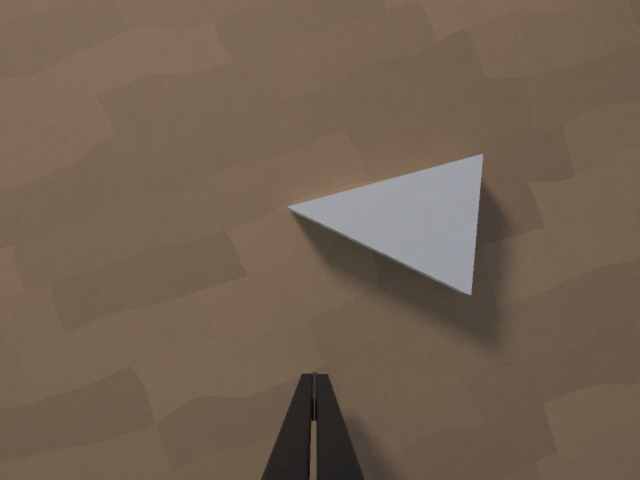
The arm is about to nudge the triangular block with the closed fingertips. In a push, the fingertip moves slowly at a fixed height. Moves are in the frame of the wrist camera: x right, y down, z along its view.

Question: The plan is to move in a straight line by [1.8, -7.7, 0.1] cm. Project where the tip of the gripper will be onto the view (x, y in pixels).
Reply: [359, 194]

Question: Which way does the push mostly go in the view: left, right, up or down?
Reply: up

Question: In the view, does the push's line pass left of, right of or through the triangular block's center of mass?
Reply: Left of it

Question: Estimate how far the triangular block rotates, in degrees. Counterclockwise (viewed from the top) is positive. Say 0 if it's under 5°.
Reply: -32

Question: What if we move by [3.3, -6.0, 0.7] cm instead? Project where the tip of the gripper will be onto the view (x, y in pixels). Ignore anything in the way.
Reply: [393, 234]

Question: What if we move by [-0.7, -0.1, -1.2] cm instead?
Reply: [295, 391]
